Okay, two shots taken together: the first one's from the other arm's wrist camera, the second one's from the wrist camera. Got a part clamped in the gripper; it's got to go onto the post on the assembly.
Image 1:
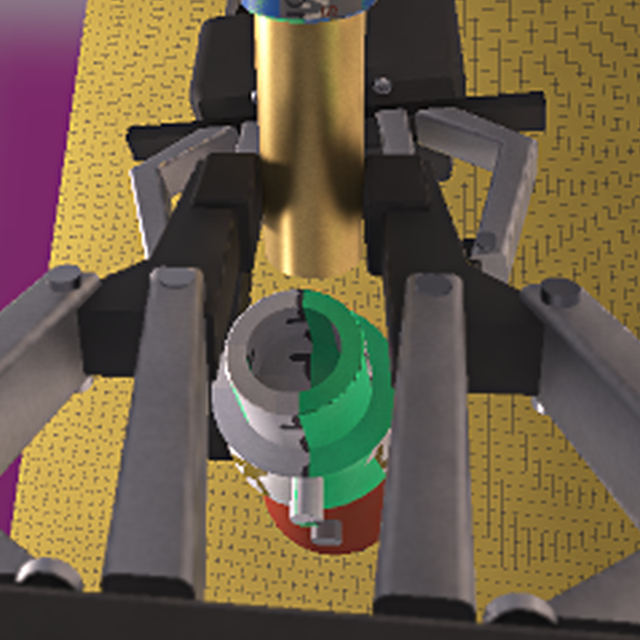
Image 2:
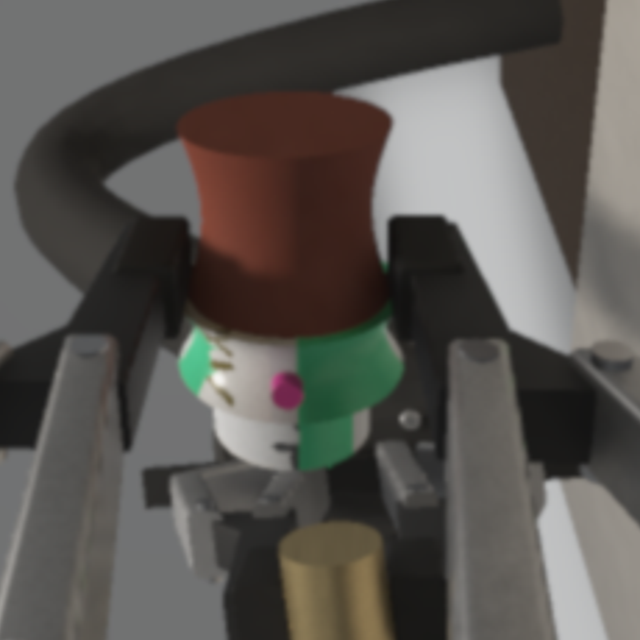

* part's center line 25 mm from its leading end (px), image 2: (288,295)
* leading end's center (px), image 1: (293,348)
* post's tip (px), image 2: (330,543)
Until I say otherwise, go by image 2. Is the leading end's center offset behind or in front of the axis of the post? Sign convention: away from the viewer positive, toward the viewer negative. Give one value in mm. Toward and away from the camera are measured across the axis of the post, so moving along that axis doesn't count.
3.0
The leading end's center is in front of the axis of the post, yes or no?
no
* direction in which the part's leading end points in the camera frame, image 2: [0.06, 0.94, 0.33]
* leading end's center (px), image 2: (291,422)
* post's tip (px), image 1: (313,249)
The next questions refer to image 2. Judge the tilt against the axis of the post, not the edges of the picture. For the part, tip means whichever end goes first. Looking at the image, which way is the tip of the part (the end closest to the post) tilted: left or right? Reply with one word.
left
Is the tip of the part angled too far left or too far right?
Too far left
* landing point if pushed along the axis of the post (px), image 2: (307,538)
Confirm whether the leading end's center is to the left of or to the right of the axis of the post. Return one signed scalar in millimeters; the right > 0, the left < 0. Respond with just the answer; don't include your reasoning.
-3.8
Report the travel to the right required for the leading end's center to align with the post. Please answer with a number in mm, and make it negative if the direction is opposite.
3.8
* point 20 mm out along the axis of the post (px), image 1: (315,337)
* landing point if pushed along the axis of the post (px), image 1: (290,257)
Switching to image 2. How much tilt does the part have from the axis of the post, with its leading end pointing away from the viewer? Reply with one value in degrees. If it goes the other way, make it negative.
19.4
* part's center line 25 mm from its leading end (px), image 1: (313,412)
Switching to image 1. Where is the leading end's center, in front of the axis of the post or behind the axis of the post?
in front
